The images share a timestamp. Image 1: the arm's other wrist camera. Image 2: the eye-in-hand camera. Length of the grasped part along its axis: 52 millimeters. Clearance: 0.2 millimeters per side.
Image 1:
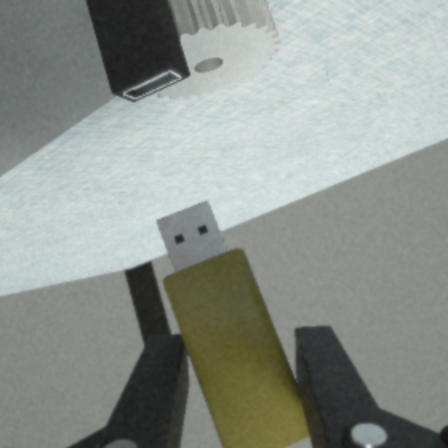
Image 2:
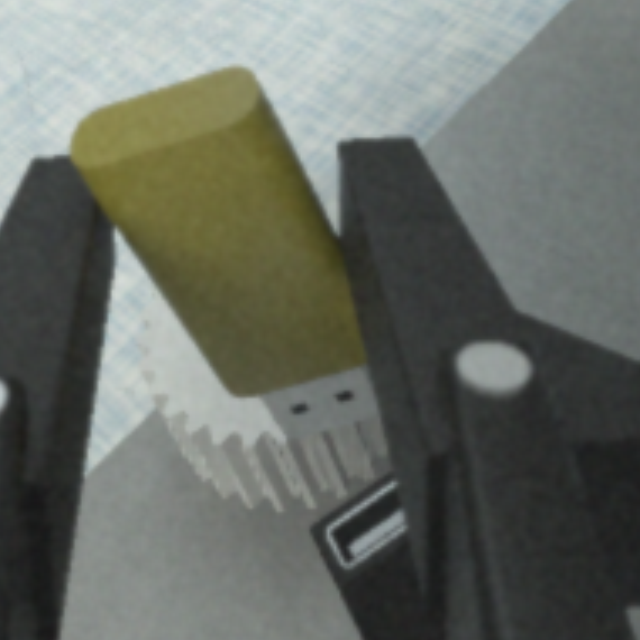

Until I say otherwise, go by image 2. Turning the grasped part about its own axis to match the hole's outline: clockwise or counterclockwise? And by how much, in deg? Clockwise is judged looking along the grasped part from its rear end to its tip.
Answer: counterclockwise, 22°
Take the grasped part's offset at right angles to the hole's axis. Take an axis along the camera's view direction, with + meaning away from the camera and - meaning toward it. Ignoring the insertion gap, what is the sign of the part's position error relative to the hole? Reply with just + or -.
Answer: -
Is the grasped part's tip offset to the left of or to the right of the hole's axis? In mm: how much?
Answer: right, 0.4 mm
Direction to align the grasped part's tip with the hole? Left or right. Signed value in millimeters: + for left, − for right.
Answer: 0.4
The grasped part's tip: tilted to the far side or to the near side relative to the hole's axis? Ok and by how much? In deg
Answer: 0°
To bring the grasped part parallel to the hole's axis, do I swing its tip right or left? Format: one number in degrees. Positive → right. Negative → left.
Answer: -5
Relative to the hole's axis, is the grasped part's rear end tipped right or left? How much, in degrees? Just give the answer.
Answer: left, 5°
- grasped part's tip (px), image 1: x=183, y=211
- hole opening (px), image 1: x=152, y=85
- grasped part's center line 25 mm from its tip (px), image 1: x=224, y=320
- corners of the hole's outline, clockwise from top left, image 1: x=123, y=93, x=169, y=71, x=180, y=77, x=135, y=98
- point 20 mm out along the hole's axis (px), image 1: x=175, y=165
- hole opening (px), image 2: x=377, y=520
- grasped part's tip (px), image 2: x=334, y=409
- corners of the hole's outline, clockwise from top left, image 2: x=328, y=531, x=406, y=477, x=426, y=509, x=346, y=565
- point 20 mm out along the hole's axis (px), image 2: x=343, y=439
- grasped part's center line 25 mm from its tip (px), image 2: x=262, y=285
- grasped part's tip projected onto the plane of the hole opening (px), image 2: x=388, y=541
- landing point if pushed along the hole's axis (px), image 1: x=145, y=81
